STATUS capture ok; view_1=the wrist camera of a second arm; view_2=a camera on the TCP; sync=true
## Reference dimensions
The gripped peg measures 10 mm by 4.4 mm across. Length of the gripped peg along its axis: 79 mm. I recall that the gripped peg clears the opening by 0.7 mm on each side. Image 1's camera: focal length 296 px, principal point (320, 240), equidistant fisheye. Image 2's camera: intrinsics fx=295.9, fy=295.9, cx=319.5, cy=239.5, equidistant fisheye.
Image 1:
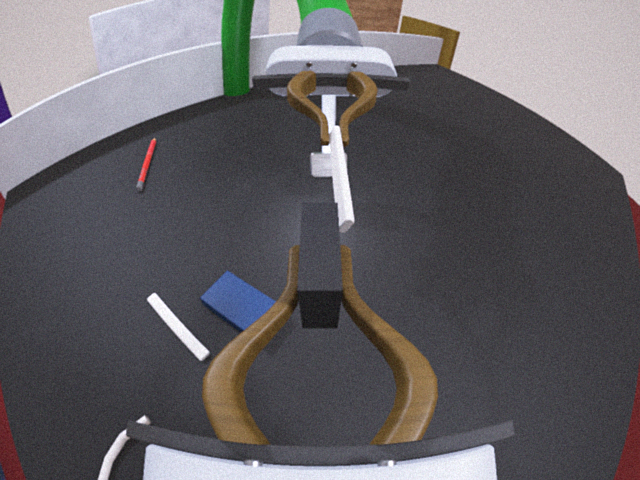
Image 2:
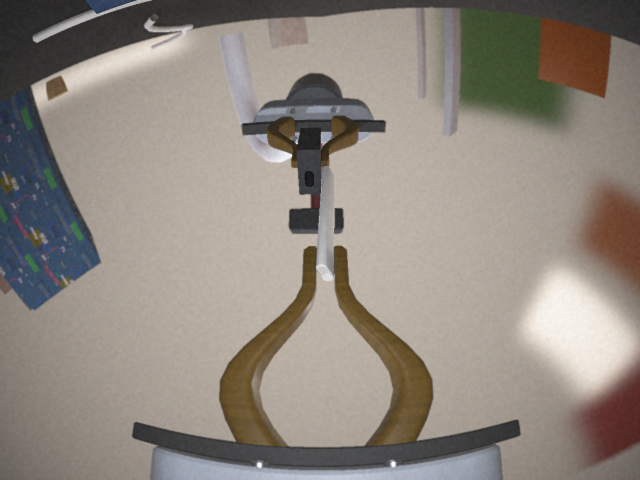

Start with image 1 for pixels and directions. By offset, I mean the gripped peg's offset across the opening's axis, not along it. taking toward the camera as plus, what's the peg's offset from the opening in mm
-6 mm
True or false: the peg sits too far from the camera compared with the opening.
True
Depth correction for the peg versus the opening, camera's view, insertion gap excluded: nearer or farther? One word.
nearer
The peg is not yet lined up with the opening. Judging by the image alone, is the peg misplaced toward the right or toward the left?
Toward the right
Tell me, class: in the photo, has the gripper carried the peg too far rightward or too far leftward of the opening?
It has carried it too far rightward.
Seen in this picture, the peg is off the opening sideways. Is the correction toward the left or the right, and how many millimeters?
Toward the left, 11 mm
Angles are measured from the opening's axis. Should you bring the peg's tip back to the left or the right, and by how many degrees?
The left, 1.8°
